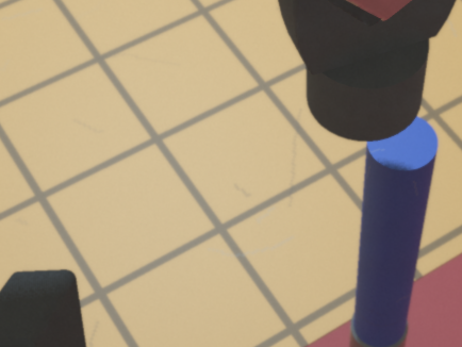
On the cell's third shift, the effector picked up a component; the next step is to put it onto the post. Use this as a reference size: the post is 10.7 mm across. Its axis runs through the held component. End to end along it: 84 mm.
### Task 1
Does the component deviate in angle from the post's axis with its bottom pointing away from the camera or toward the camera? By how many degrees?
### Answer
0°

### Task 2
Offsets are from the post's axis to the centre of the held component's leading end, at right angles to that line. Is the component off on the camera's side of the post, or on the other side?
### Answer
the camera's side

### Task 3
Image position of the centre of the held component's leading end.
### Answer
[364, 96]

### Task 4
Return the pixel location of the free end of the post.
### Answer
[402, 141]

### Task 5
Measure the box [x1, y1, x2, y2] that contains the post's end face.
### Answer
[366, 113, 438, 170]

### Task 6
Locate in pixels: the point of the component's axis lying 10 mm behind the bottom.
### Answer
[367, 46]

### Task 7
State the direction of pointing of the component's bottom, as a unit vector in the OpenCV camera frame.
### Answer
[-0.02, 0.52, 0.86]

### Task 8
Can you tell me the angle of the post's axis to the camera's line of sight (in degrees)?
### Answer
37°

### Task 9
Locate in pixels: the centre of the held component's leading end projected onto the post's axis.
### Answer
[409, 84]

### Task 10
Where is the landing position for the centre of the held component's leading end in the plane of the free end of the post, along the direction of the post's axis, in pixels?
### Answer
[360, 153]
